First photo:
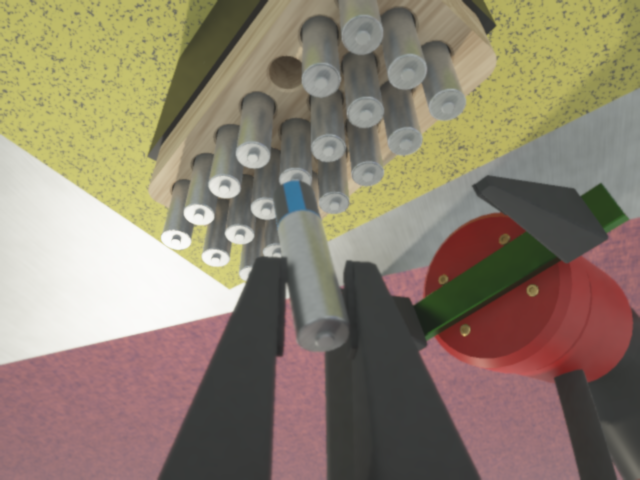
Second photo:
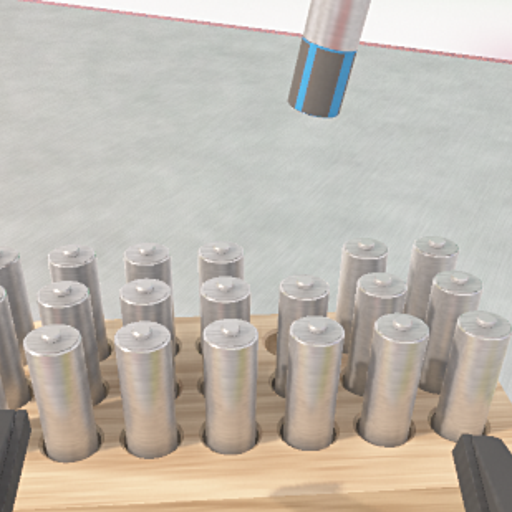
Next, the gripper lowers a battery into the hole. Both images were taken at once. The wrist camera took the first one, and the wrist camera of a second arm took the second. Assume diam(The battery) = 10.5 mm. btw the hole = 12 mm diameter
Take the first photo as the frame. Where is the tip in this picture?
(293, 196)

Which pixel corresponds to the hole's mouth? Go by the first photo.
(287, 74)

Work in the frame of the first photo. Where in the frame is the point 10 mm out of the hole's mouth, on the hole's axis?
(286, 91)

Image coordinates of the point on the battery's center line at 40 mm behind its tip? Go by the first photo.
(320, 319)

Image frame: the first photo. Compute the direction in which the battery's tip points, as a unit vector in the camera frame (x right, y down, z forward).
[-0.17, -0.65, 0.74]

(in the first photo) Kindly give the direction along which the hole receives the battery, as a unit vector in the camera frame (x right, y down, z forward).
[-0.02, -0.74, 0.67]

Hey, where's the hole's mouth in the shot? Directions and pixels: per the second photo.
(288, 342)

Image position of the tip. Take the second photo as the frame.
(313, 108)

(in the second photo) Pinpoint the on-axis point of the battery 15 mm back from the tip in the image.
(334, 26)

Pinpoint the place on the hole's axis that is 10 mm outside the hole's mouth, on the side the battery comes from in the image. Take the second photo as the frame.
(290, 307)

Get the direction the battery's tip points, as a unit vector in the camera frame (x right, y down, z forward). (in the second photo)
[-0.21, 0.74, 0.64]

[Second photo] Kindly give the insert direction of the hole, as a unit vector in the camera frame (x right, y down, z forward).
[-0.02, 0.78, 0.63]

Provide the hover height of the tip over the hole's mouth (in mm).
57.0 mm

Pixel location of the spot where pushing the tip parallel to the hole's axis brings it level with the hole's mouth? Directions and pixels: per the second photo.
(296, 347)

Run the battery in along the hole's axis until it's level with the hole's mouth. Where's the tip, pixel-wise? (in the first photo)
(296, 75)

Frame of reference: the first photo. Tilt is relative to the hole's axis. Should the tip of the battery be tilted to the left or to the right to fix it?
The tip should be tilted to the right.

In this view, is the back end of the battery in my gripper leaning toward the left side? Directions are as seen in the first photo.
No

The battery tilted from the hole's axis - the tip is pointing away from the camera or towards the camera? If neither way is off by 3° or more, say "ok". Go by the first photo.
away

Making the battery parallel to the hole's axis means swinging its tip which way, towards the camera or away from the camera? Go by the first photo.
towards

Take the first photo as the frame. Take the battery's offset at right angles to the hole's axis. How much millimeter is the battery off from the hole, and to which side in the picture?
3.0 mm to the right

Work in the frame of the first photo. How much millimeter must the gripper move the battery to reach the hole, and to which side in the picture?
3.0 mm to the left

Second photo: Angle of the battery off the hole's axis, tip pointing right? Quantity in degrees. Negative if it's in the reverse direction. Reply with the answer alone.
-10.8

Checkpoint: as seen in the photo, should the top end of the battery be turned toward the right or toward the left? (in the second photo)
left
